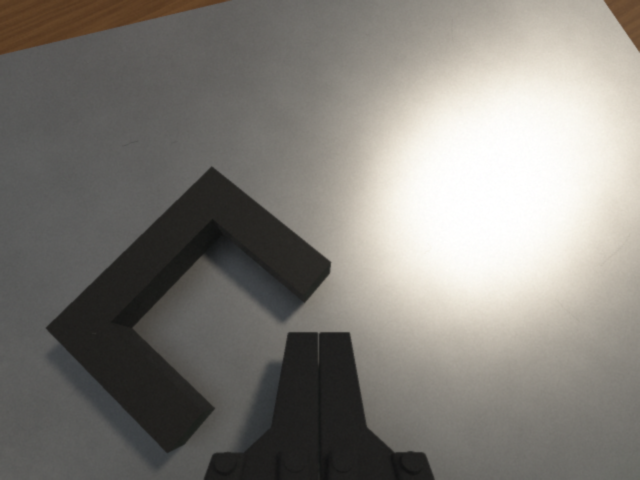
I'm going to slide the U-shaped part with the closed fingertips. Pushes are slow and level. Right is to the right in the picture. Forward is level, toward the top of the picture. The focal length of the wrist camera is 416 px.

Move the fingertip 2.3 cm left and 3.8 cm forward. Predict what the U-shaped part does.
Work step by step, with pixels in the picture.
The push goes from [318, 349] to [253, 234].
In the picture, it goes mostly up.
The center of mass is at [186, 287].
The push's line passes right of the center of mass.
Pushing up, right of the center of mass, turns it counterclockwise.
Answer: It slides, and turns counterclockwise by about 25° (seen from above).

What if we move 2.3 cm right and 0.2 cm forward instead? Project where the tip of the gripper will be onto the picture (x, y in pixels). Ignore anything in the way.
[392, 343]

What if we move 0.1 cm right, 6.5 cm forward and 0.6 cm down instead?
[321, 174]

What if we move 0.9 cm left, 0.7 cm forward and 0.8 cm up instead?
[290, 322]
